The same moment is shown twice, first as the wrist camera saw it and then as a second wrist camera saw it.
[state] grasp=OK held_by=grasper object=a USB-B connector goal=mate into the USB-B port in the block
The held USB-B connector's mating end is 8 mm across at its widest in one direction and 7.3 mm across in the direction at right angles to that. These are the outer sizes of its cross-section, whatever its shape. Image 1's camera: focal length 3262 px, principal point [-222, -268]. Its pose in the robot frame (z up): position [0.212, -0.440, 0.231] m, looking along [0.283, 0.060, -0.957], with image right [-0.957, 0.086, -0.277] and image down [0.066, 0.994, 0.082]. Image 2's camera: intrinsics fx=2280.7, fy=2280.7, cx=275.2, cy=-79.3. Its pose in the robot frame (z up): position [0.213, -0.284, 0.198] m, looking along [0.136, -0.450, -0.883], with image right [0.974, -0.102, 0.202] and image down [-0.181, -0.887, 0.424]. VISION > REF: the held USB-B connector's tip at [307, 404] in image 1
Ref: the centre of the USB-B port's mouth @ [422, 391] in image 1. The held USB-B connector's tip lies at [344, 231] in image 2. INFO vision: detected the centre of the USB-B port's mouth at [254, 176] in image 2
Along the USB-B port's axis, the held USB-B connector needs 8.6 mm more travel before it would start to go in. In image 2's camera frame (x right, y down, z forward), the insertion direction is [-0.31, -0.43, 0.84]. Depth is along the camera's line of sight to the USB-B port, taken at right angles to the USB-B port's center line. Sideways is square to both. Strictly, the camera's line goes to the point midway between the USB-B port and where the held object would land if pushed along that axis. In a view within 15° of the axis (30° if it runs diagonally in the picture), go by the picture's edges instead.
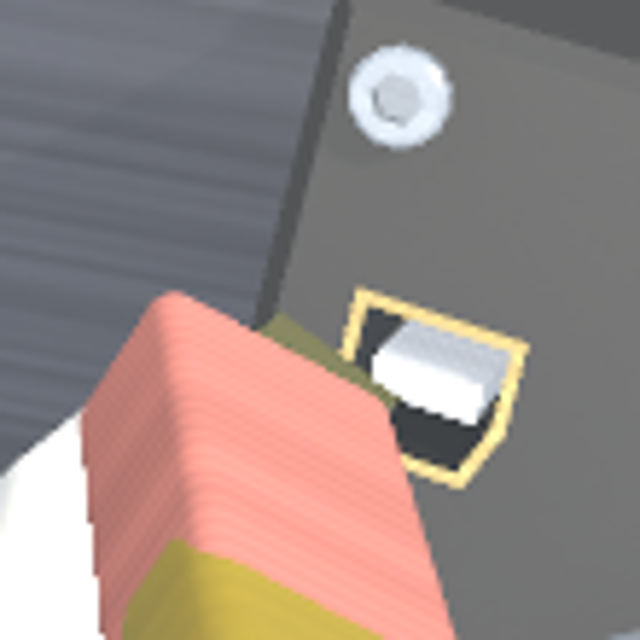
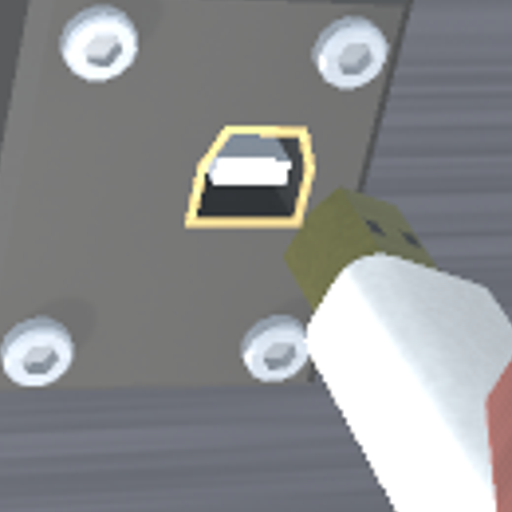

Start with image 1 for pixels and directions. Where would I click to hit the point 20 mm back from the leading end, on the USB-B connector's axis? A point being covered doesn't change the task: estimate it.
[213, 499]
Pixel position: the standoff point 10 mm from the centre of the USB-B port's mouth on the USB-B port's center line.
[385, 434]
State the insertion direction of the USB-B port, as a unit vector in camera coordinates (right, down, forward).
[0.39, -0.05, 0.92]
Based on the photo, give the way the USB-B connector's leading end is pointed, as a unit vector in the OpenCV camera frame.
[0.39, -0.05, 0.92]
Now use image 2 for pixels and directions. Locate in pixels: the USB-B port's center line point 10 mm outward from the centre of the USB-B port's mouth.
[293, 244]
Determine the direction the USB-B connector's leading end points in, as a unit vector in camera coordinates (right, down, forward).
[-0.31, -0.43, 0.84]
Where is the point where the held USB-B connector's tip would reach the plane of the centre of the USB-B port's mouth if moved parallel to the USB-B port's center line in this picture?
[309, 174]
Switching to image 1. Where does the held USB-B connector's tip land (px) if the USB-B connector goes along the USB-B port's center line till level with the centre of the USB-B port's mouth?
[341, 369]
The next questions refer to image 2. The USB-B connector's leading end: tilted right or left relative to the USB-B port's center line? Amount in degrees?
0°
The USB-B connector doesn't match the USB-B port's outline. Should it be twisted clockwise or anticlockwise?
anticlockwise
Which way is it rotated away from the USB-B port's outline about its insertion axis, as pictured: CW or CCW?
CW
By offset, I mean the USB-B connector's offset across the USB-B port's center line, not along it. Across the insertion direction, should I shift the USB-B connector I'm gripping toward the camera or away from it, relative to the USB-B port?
I should shift it toward the camera.
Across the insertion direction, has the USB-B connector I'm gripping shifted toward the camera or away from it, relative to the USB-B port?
It has shifted away from the camera.
